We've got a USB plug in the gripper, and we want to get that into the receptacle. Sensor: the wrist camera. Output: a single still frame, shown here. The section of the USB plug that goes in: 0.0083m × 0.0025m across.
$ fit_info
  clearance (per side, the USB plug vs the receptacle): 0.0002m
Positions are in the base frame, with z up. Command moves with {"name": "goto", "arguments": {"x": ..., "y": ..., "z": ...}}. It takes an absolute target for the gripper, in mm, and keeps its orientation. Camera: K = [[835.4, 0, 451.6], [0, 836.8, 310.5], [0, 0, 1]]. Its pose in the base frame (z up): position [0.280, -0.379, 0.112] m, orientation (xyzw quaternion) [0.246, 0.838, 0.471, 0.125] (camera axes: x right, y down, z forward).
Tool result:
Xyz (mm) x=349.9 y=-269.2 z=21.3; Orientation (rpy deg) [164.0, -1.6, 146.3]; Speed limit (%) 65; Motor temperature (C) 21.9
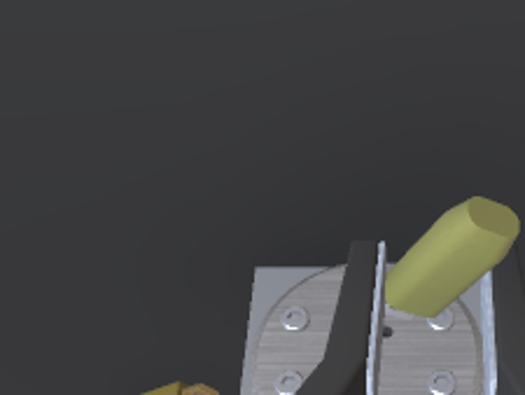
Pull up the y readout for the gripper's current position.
-269.2
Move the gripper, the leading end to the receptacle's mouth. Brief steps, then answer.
Now at x=349.9 y=-269.2 z=21.3
Move by x=10.1 y=6.1 z=-1.5
x: 349.9 + 10.1 = 360.0
y: -269.2 + 6.1 = -263.1
z: 21.3 - 1.5 = 19.8
=> {"name": "goto", "arguments": {"x": 360.0, "y": -263.1, "z": 19.8}}
